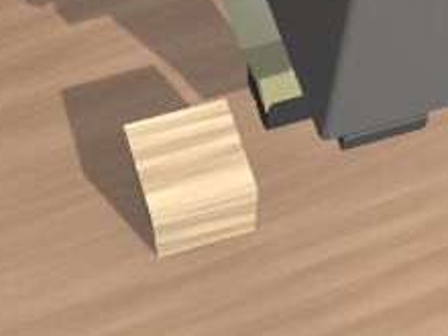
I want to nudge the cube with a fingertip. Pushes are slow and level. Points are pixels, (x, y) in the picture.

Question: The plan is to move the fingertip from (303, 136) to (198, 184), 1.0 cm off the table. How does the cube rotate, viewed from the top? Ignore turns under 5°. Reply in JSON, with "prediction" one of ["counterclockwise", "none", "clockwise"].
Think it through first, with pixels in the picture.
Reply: In the picture, it goes mostly left.
The center of mass is at (190, 179). Projected to the push's height, it's at (191, 185).
The push's line passes through the center of mass.
Pushing left, through the center of mass, slides it with almost no turn.
Answer: {"prediction": "none"}
